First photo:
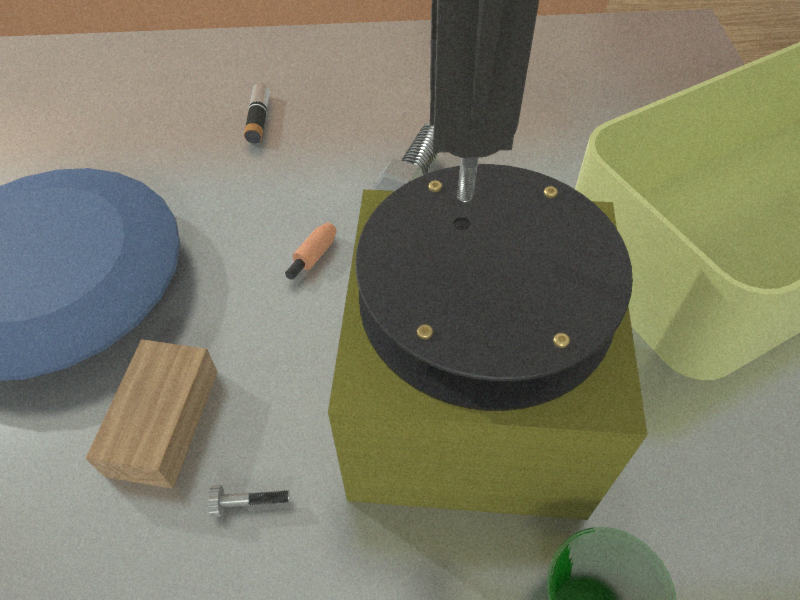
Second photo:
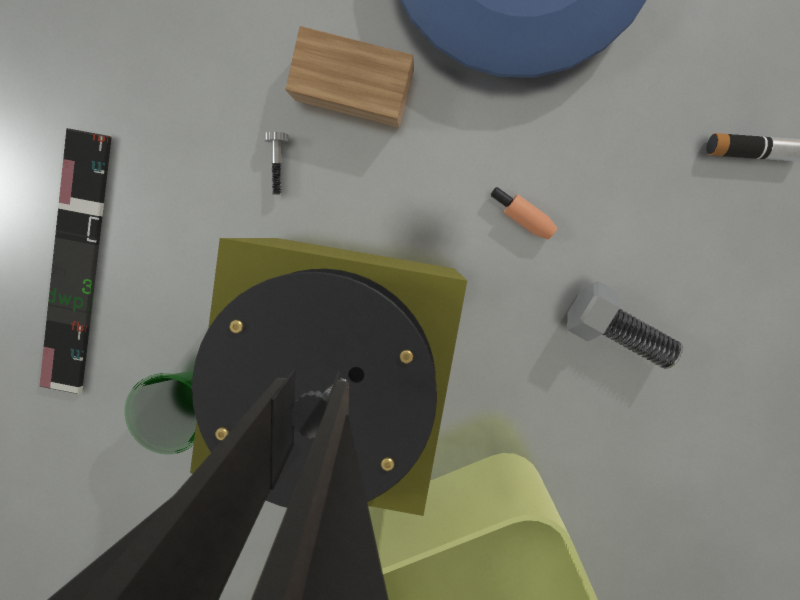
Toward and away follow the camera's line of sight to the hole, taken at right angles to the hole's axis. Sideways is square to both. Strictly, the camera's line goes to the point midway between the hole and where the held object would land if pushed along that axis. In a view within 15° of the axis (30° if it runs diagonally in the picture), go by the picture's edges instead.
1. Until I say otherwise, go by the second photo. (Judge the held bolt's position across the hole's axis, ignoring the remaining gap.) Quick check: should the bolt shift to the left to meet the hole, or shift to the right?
It should shift to the right.
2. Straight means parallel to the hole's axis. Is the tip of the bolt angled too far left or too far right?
Too far right
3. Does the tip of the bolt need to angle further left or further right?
Further left
